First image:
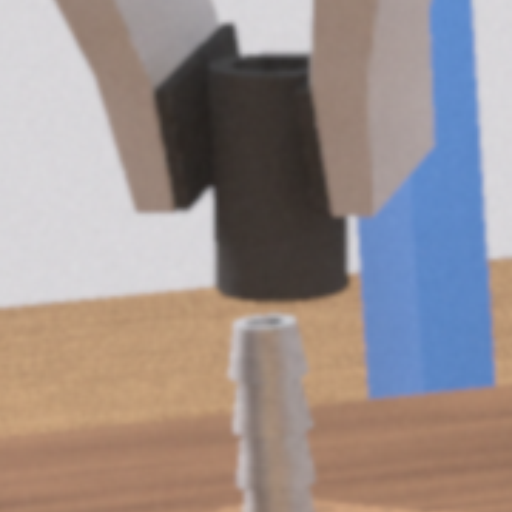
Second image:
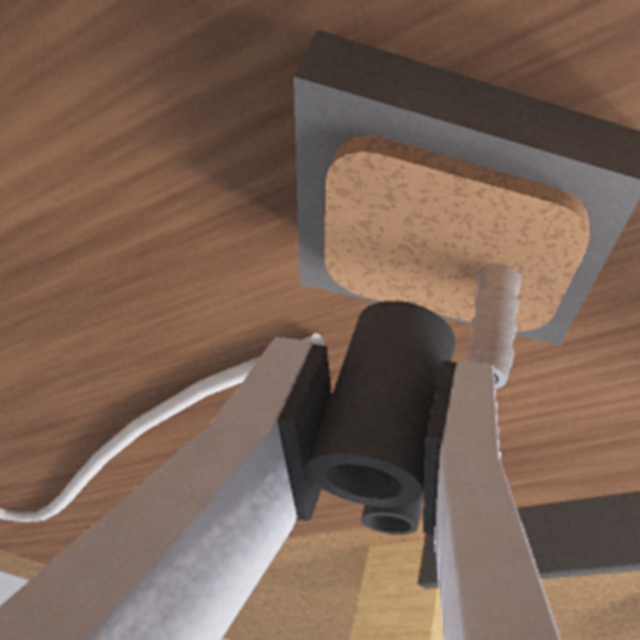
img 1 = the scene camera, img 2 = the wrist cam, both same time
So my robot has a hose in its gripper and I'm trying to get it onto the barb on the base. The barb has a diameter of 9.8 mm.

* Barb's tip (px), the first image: (265, 321)
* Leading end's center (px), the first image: (282, 288)
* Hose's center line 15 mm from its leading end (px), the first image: (278, 160)
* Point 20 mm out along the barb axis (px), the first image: (253, 160)
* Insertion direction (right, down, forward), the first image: [0.07, 0.97, 0.22]
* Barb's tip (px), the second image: (487, 378)
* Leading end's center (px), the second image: (407, 333)
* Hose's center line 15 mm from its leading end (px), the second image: (384, 412)
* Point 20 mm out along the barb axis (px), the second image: (476, 467)
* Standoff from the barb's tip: 9.7 mm
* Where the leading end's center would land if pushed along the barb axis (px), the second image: (417, 288)
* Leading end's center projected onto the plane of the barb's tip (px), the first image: (288, 369)

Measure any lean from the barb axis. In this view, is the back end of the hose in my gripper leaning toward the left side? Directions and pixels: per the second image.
Yes

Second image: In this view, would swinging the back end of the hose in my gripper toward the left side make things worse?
Yes

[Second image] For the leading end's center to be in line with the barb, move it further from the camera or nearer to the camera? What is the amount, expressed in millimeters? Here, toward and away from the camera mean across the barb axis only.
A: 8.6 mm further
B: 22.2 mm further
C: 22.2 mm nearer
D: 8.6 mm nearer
B

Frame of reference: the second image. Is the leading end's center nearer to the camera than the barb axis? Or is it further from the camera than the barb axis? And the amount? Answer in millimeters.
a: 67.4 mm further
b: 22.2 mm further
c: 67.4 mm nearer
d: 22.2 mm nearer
d
